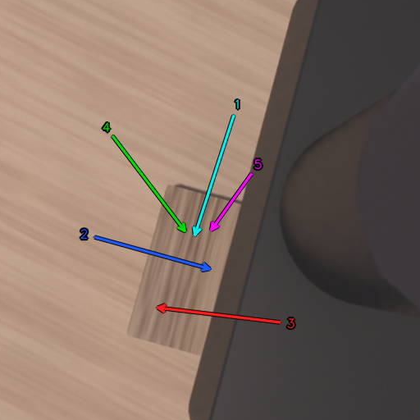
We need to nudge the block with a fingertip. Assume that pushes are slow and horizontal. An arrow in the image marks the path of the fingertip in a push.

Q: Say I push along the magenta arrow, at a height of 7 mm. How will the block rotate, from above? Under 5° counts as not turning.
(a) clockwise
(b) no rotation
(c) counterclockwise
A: b
